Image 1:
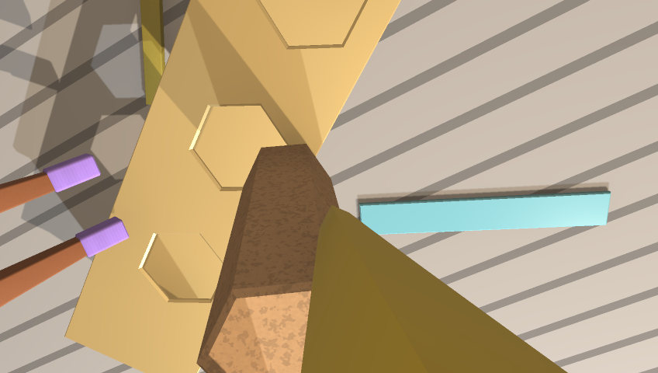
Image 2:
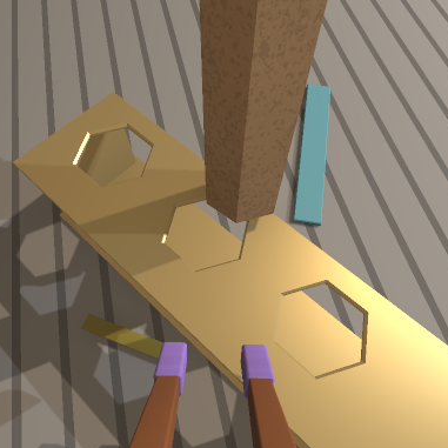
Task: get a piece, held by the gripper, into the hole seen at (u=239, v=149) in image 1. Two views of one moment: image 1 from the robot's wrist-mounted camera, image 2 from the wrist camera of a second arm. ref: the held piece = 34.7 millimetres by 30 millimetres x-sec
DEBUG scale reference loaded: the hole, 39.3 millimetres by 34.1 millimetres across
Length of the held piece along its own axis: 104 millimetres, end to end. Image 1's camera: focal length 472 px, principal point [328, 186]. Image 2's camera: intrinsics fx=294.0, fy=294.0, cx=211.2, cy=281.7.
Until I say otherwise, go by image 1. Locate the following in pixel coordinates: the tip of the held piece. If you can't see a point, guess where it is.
[287, 181]
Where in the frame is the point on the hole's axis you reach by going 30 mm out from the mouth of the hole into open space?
[216, 175]
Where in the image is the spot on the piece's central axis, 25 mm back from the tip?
[287, 204]
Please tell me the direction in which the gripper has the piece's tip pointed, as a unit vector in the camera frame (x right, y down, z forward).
[-0.08, -0.33, 0.94]
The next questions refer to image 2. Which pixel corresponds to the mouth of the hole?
[206, 230]
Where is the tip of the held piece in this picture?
[242, 196]
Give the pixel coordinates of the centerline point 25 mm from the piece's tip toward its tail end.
[247, 147]
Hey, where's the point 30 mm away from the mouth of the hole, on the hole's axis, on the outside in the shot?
[204, 188]
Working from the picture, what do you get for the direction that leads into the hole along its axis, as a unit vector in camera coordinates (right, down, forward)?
[0.01, 0.33, 0.94]
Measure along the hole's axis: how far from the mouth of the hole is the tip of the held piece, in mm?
3.8 mm
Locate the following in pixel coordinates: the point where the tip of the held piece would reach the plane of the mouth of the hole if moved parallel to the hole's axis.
[241, 201]
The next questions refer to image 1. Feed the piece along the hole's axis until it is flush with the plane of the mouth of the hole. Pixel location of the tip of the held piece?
[288, 178]
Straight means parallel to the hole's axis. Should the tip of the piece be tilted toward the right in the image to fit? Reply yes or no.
yes
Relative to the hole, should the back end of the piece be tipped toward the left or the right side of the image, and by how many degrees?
Toward the left side, 9 degrees
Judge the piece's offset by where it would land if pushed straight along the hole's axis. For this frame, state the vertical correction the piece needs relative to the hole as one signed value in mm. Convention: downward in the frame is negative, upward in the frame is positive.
+11.8 mm
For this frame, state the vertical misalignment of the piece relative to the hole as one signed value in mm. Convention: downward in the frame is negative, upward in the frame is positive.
-11.8 mm
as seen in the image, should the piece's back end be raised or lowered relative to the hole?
it should be lowered.
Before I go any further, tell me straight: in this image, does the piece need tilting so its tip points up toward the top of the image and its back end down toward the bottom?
Yes
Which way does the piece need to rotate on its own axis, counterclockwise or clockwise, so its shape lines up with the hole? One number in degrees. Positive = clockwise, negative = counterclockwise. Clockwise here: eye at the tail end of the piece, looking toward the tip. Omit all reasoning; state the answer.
1
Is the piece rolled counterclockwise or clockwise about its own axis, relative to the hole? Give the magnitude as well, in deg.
counterclockwise, 1 deg
